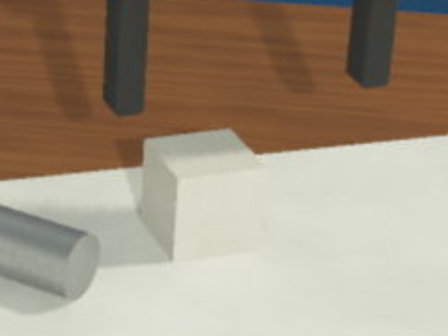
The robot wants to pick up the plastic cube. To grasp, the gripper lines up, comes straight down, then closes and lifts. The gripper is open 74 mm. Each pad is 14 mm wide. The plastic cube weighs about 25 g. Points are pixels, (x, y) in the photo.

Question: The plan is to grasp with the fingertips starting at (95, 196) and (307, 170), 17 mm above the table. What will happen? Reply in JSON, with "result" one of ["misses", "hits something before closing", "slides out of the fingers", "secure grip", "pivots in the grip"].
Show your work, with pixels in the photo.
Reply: Way in: clear.
The fingers overlap it by 13 mm from their tips.
Width at the pads: 30 mm
Once gripped, the pads press on it head-on.
Weight: about 25 g
Center of mass: (201, 194), 4 mm horizontally from the middle of where it's gripped
The pads can hold that.
Answer: {"result": "secure grip"}
